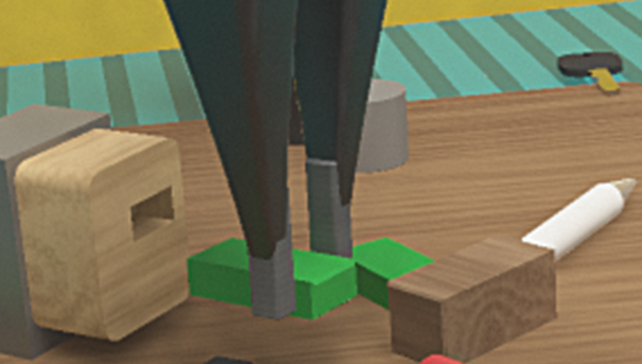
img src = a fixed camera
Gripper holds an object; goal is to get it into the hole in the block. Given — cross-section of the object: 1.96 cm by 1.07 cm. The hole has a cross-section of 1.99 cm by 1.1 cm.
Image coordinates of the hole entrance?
(152, 213)
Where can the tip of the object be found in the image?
(208, 265)
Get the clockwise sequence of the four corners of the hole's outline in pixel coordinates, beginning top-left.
(130, 206), (171, 185), (174, 220), (134, 242)
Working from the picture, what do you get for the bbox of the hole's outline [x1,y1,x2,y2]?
[130, 185, 174, 242]
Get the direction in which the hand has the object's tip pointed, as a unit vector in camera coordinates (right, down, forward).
[-0.81, -0.13, 0.57]
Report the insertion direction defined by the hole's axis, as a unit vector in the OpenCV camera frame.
[-0.85, -0.12, 0.50]
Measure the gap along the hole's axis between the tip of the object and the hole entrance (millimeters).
33.1 mm
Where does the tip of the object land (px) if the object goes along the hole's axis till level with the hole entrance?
(113, 249)
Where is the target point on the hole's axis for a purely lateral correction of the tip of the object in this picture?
(245, 228)
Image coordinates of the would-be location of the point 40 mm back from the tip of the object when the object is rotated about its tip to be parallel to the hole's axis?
(330, 285)
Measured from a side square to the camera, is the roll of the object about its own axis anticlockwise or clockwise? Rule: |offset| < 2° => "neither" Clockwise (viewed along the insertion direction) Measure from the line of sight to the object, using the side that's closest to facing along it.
anticlockwise
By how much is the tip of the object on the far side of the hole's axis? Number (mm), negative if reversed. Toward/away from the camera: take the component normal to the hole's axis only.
-15.5
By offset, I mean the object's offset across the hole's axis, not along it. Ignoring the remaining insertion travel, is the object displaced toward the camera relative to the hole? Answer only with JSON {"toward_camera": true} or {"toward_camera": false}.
{"toward_camera": true}
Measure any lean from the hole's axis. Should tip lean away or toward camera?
toward
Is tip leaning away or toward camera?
away
